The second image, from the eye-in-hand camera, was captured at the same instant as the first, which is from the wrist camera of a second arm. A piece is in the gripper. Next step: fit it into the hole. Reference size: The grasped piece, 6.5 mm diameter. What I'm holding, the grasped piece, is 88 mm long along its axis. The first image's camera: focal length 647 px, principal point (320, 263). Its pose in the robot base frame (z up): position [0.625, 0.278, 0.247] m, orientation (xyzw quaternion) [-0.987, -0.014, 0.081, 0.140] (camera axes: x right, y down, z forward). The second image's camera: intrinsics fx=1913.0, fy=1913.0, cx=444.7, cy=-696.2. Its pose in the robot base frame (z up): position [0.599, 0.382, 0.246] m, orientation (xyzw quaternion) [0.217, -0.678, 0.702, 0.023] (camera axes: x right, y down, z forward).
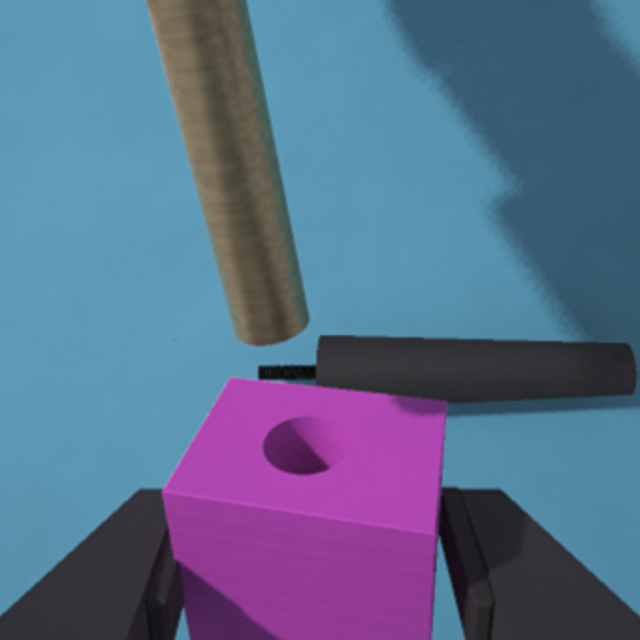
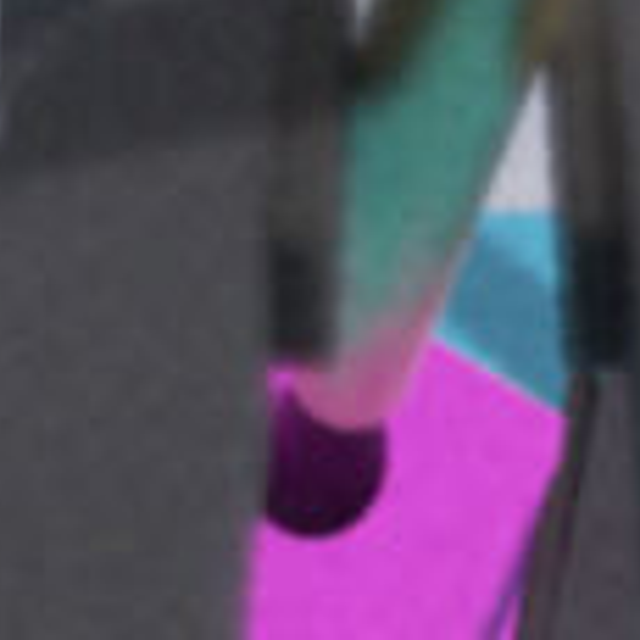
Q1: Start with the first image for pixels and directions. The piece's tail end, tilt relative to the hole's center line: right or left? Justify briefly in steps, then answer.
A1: Tip at (271, 323)
20 mm back along its center line: (216, 86)
If it were straight, that would be at (253, 81)
The difference has a component of 36.6 px left
At about 14.22 px/mm, that's 36.6 / 14.22 = 2.6 mm
Its tail end leans asin(2.6 / 20) = 7° that way, so its tip points right
Answer: Left
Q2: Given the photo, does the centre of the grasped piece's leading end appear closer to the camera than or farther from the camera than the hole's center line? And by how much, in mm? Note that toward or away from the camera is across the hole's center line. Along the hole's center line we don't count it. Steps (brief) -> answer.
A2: The first image: tip at (271, 323), hole at (305, 444)
The second image: tip at (352, 354), hole at (315, 453)
Let g be the gap along the axis, d the offset away from the first image's camera, and s the offset to the right in the first image
s ≈ -2.3 mm
In the first image it looks 10.0 mm out along the axis: 0.75 g + 0.66 d + 0.02 s = 10.0
In the second image it looks 3.7 mm out along the axis: 0.24 g - 0.87 d + 0.43 s = 3.7
Solving: g = 14.6 mm, d = -1.4 mm
Answer: Closer, 1.4 mm
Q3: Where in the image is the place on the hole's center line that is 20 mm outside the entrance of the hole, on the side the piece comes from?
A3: (295, 255)
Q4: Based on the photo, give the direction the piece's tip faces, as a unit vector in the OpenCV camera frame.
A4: [0.16, 0.88, 0.45]
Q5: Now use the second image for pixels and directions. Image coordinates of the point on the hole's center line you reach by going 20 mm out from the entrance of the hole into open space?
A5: (294, 340)
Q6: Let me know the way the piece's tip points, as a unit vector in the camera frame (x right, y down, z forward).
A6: [-0.13, 0.69, 0.72]
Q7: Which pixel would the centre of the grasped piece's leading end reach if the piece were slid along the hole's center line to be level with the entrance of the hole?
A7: (362, 435)
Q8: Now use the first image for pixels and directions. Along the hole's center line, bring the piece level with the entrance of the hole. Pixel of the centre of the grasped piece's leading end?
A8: (281, 456)
